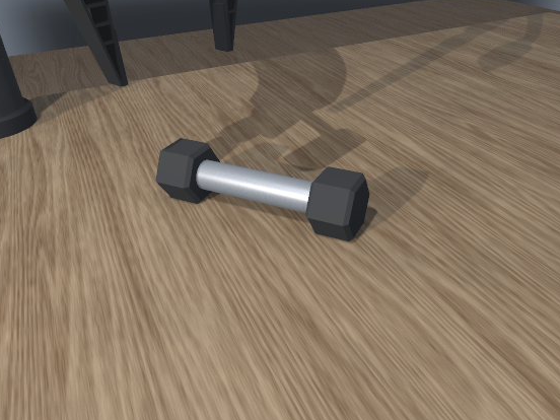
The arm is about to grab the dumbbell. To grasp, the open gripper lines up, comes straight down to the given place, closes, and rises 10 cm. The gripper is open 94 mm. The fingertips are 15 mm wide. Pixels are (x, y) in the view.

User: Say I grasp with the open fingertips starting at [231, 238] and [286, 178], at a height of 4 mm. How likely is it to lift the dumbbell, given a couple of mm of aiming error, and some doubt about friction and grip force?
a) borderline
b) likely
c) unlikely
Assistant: b
